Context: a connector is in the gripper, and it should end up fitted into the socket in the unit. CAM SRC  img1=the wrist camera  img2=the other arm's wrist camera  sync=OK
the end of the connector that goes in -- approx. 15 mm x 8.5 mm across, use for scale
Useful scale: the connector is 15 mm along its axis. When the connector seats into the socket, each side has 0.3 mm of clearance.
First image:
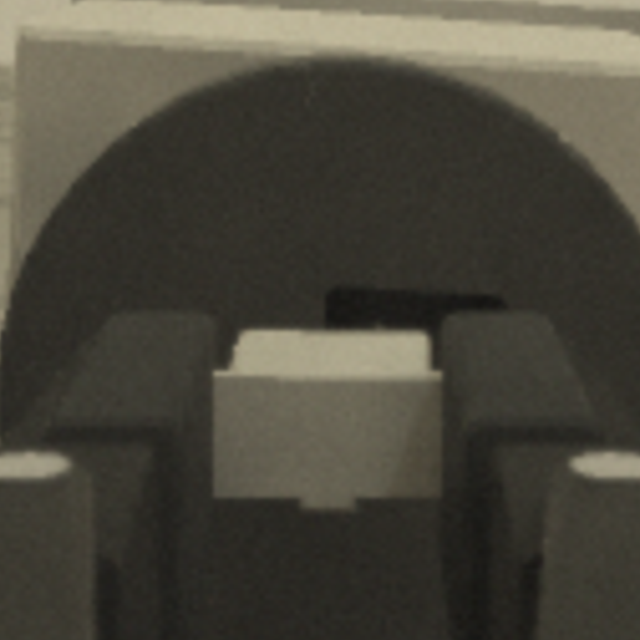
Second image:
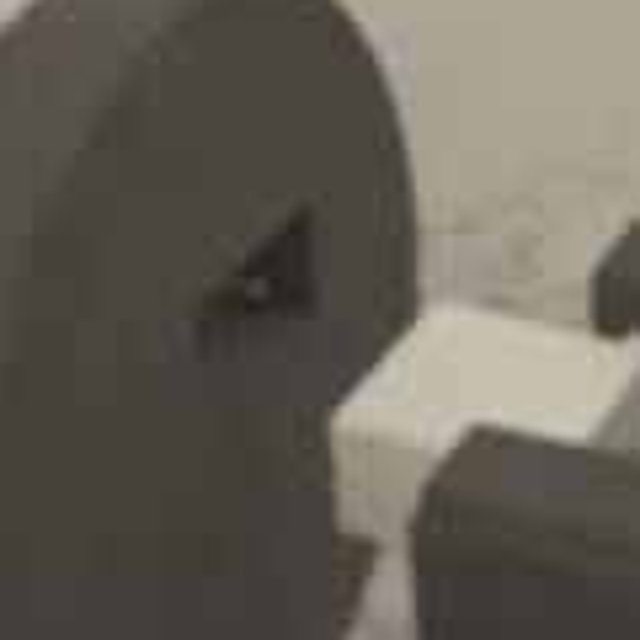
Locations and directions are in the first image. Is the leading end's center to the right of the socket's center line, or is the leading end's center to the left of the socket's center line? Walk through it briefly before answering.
Leading end at (333, 382), socket at (413, 342)
Gap along the axis ≈ 12.4 mm
Pushed straight in, it lands at (334, 347)
Its miss has a component of 79.2 px to the left
Scale that way ≈ 11.67 px/mm
Offset = 79.2 / 11.67 = 6.8 mm
=> Left
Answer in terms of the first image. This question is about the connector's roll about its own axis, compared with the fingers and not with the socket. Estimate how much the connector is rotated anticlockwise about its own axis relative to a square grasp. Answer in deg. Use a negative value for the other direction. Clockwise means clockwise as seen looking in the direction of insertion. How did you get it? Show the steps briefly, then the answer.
Across its leading end, its midline runs from (239, 382) to (428, 383)
Square in the fingers, that would run from (239, 382) to (428, 383)
So it's rolled about 0°
=> 0
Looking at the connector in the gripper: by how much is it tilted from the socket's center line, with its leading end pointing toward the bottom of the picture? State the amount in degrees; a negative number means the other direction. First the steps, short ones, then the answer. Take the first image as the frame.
Leading end at (333, 382)
10 mm back along its center line: (329, 418)
If it were straight, that would be at (333, 415)
The difference has a component of 3.1 px toward the bottom of the picture
At about 13.01 px/mm, that's 3.1 / 13.01 = 0.2 mm
Its tail end leans asin(0.2 / 10) = 1° that way, so its leading end points toward the top of the picture
=> -1
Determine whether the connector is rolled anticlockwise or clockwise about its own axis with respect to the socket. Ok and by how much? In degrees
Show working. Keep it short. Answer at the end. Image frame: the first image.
Across its leading end, its midline runs from (239, 382) to (428, 383)
Matched to the socket, that would run from (239, 376) to (428, 388)
So it's rolled about 4° anticlockwise
=> Anticlockwise, 4 deg
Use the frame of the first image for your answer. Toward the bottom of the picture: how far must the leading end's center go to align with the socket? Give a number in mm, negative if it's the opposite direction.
-0.4
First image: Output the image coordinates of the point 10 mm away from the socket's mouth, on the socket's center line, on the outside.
(418, 370)
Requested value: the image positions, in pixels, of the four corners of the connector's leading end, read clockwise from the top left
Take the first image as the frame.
(239, 330), (428, 331), (427, 434), (240, 433)
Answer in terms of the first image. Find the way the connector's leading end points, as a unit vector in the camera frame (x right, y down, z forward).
[0.02, -0.20, 0.98]
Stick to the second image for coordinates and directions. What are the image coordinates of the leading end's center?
(388, 413)
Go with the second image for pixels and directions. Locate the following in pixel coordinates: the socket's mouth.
(258, 314)
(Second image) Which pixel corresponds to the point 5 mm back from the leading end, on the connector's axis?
(461, 431)
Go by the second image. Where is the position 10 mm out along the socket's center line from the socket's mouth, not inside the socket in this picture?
(399, 344)
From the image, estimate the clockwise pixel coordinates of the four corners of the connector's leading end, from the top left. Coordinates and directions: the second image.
(439, 294), (444, 407), (335, 534), (327, 418)
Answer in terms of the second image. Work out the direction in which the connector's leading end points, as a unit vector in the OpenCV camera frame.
[-0.92, -0.26, 0.28]
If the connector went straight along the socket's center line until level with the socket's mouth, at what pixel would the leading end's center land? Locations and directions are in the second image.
(209, 374)
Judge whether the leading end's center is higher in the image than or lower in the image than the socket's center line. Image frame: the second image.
Lower
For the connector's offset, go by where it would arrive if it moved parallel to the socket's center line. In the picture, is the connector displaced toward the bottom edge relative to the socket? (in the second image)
Yes
